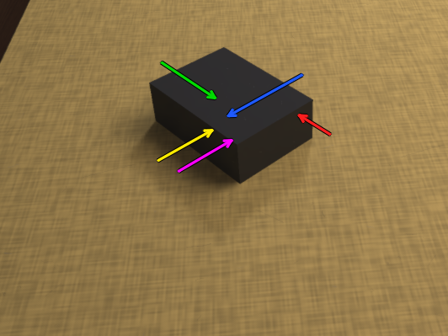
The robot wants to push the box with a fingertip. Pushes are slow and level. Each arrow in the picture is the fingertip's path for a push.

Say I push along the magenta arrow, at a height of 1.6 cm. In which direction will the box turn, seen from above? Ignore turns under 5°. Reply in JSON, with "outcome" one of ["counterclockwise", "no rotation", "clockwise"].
{"outcome": "counterclockwise"}
